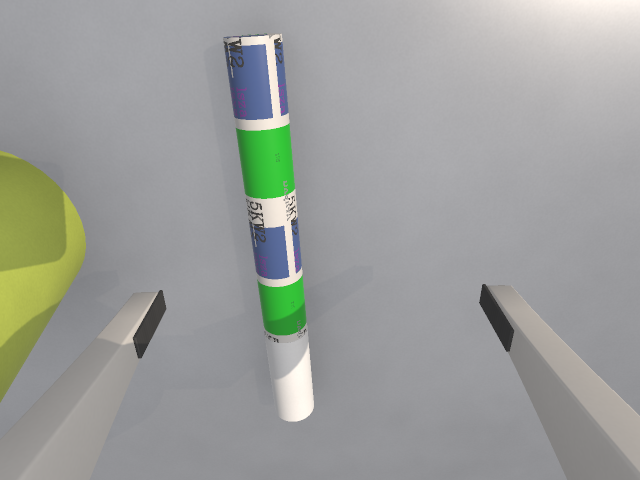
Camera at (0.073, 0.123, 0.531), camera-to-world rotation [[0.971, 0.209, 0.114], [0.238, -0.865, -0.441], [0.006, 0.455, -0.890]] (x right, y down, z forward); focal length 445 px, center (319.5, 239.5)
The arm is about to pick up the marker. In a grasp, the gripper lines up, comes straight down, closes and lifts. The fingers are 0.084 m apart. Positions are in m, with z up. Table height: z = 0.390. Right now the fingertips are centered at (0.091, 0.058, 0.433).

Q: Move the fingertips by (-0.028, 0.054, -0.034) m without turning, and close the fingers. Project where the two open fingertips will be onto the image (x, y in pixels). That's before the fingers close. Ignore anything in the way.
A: (116, 50) and (422, 44)

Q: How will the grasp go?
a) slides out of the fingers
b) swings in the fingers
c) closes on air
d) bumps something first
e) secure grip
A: e

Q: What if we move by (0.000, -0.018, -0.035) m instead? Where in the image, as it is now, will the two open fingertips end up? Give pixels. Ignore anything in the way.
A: (190, 284) and (427, 280)

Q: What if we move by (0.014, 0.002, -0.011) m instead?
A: (225, 280) and (516, 274)

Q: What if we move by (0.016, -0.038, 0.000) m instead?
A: (208, 408) and (481, 403)

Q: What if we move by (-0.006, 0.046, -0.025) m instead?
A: (183, 104) and (496, 98)
